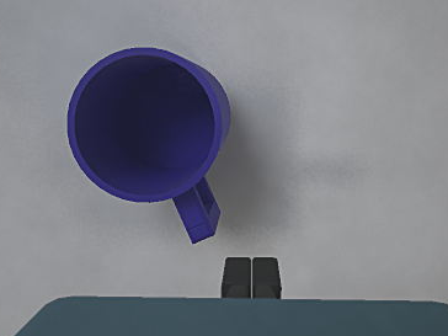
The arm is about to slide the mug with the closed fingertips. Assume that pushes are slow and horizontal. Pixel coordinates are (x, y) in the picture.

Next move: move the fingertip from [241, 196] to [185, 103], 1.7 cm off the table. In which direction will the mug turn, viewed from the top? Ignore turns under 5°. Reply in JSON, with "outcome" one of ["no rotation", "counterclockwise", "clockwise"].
{"outcome": "counterclockwise"}
